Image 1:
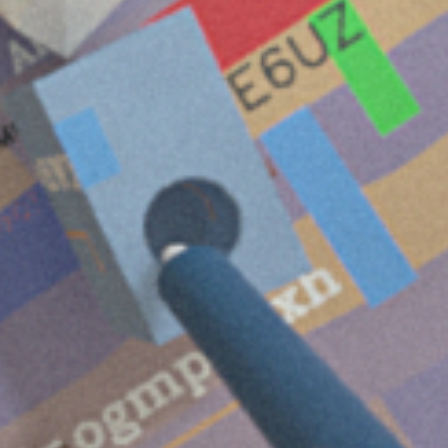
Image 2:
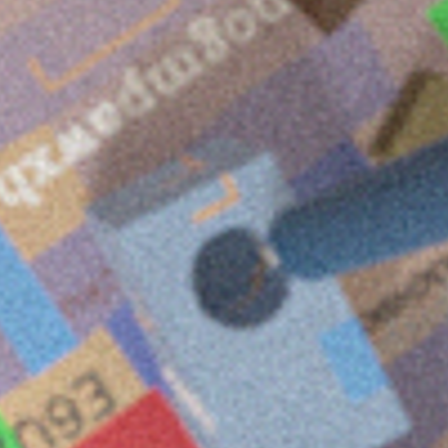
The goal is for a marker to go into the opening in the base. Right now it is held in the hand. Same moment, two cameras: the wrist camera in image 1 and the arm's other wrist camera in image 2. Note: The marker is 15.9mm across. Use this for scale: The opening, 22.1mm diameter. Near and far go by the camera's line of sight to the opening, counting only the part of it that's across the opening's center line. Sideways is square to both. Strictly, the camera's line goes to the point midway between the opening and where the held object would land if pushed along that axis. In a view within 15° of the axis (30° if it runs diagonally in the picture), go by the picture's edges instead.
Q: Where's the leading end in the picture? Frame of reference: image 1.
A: [167, 247]
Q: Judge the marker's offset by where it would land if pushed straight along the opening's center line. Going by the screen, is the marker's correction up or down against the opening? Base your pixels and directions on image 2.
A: The correction is down on the screen.
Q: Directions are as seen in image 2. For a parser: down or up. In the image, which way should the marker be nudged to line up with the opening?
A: down
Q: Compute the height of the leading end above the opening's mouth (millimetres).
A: 0.4
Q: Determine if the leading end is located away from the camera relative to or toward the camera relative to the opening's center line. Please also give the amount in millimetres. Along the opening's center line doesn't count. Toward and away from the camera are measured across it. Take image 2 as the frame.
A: 2.8 mm away
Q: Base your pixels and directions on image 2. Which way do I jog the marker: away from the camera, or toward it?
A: toward
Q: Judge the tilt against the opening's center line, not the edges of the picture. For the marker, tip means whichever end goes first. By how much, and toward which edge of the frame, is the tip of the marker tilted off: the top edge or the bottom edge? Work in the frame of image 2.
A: 18° toward the bottom edge
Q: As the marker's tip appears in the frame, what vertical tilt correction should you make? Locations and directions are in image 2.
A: Tip tilted up
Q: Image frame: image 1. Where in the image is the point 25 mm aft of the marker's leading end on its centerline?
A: [201, 288]
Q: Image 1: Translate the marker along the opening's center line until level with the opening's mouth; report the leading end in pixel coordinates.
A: [166, 247]
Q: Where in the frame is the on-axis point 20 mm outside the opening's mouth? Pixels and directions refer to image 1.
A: [228, 227]
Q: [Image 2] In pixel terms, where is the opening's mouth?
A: [241, 277]
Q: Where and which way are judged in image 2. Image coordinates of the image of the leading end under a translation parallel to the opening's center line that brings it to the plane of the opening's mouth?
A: [267, 256]
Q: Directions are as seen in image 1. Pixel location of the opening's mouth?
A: [192, 226]
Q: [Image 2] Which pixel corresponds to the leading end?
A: [268, 256]
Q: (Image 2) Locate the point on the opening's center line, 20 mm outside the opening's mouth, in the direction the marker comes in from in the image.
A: [276, 298]
